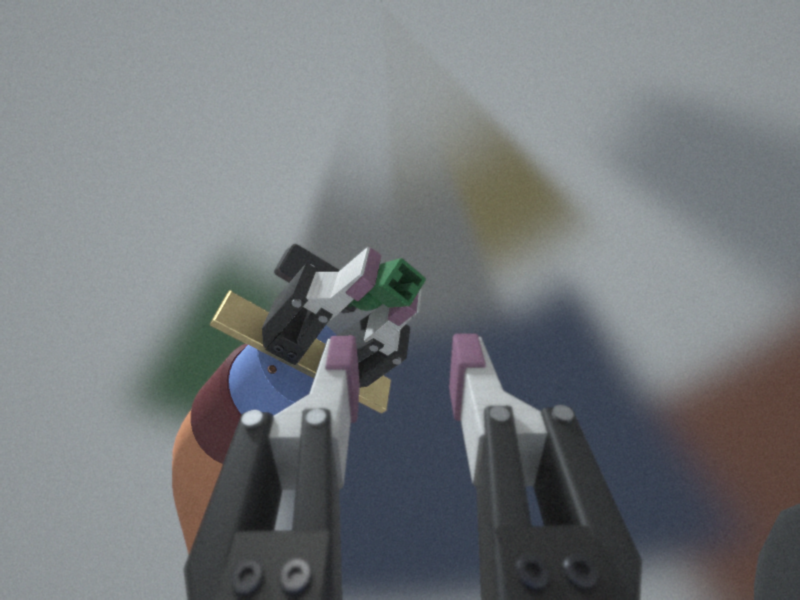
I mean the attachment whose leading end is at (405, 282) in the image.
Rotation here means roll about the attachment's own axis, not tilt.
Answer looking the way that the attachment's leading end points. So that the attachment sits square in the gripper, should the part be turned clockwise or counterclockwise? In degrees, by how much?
6° clockwise
